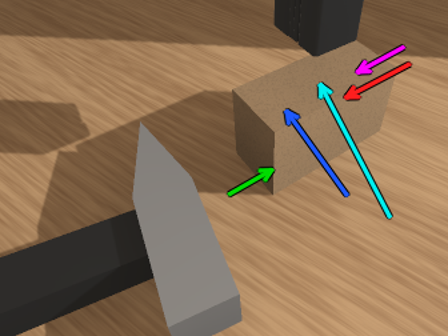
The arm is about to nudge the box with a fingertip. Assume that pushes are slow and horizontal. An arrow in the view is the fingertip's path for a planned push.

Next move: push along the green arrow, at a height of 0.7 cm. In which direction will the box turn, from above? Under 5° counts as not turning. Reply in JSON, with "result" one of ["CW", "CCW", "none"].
{"result": "none"}
